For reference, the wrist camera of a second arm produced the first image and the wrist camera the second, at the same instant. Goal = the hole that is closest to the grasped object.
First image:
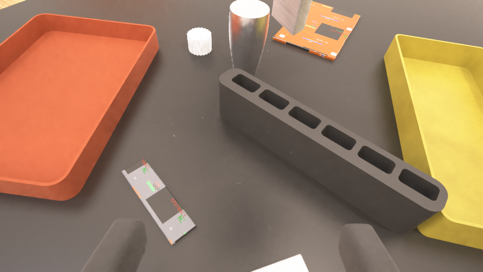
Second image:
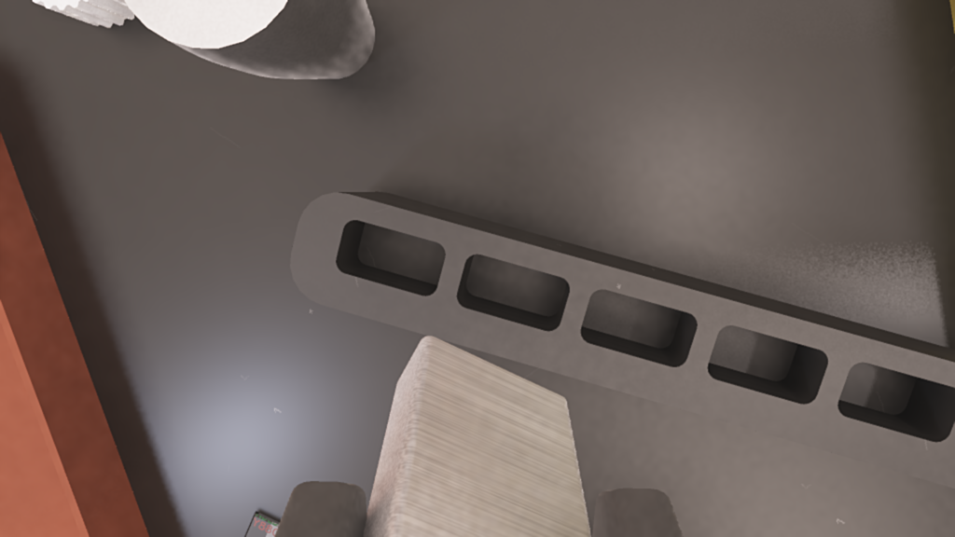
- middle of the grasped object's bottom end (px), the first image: (287, 21)
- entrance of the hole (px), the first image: (273, 99)
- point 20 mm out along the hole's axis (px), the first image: (277, 81)
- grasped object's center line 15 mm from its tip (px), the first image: (291, 3)
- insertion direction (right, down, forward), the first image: [-0.05, 0.63, 0.78]
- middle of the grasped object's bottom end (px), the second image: (482, 393)
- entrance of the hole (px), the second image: (512, 292)
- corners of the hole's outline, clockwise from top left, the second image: (468, 251), (573, 280), (557, 334), (453, 304)
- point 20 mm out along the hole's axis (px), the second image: (508, 306)
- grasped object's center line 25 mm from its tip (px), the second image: (479, 520)
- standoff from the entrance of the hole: 72.9 mm
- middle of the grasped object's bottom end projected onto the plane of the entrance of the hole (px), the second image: (510, 307)
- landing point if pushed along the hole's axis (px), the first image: (271, 101)

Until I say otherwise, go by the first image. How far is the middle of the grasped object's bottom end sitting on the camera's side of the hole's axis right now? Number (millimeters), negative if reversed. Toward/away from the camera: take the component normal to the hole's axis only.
3.3

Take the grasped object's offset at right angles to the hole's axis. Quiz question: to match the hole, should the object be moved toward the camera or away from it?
Away from it

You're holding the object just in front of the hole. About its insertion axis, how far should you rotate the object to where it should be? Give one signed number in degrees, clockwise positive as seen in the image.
-13°

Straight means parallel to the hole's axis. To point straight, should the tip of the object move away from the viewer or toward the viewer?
toward

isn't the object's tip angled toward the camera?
no

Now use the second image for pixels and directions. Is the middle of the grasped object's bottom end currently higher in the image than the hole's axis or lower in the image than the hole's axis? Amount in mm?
lower, 3.6 mm

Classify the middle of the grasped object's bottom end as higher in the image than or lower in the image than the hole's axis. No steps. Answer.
lower
